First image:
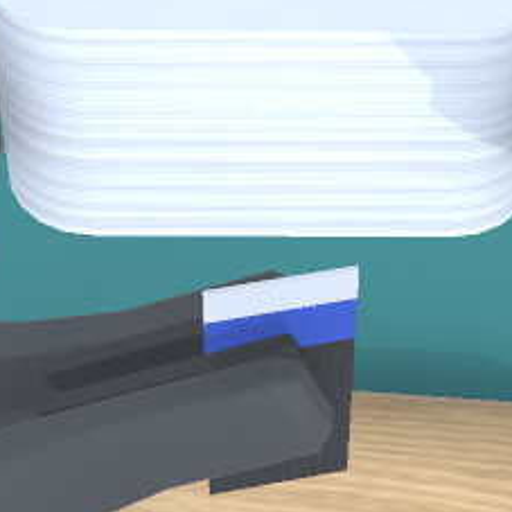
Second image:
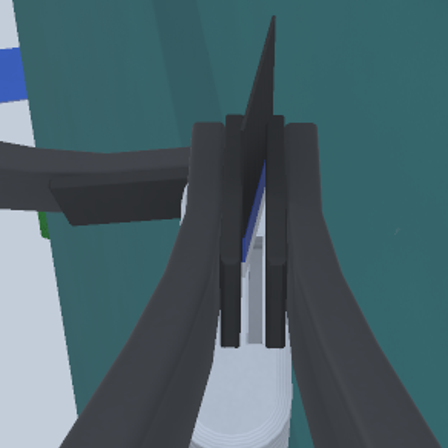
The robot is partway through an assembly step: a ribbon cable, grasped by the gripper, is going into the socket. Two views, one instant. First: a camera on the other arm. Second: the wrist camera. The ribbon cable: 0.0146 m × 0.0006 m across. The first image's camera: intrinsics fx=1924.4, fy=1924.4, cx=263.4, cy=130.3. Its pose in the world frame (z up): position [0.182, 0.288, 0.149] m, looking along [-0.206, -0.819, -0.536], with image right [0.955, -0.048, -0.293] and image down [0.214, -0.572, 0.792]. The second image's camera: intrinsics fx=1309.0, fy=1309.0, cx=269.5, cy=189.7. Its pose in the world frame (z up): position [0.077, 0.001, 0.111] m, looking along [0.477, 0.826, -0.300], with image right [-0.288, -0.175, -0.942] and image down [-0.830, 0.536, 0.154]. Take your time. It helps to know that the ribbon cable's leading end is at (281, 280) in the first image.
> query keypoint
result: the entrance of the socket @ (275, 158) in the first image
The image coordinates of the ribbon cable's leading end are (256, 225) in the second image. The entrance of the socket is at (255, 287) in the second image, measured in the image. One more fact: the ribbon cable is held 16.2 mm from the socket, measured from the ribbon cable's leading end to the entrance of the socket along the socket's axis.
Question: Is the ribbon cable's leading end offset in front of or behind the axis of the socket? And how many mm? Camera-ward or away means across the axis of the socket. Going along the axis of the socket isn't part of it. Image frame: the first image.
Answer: 0.0 mm
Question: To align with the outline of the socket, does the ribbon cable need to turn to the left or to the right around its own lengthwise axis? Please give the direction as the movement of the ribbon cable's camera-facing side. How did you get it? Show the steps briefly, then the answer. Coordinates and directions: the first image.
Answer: Across its tip, its midline runs from (203, 293) to (358, 267)
Matched to the socket, that would run from (201, 280) to (360, 281)
So it's rolled about 12° to the right
=> left
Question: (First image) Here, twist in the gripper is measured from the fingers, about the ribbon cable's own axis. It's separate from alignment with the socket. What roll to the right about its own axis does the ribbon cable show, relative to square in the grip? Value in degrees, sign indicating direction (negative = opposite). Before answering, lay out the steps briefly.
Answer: Across its tip, its midline runs from (203, 293) to (358, 267)
Square in the fingers, that would run from (201, 280) to (360, 281)
So it's rolled about 12° to the right
=> +12
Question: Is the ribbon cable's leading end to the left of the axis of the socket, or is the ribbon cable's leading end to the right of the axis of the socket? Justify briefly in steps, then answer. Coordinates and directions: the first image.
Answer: Tip at (281, 280), socket at (275, 158)
Gap along the axis ≈ 16.2 mm
Pushed straight in, it lands at (282, 158)
Its miss has a component of 7.1 px to the right
Scale that way ≈ 11.69 px/mm
Offset = 7.1 / 11.69 = 0.6 mm
=> right
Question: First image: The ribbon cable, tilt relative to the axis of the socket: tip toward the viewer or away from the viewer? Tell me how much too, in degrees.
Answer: 0 degrees
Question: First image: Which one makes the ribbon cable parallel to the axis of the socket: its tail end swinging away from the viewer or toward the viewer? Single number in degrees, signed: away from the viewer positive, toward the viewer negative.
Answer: 0
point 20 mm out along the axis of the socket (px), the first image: (274, 306)
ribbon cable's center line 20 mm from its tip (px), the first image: (279, 410)
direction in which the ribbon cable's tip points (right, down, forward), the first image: [0.00, -0.70, -0.72]
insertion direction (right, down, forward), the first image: [0.00, -0.70, -0.72]
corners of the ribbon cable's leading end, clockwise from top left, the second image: (266, 175), (271, 176), (245, 277), (240, 276)
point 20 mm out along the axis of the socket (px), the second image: (256, 214)
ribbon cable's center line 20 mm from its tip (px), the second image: (257, 137)
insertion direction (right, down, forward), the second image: [-0.02, 0.50, 0.86]
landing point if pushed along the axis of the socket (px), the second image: (255, 283)
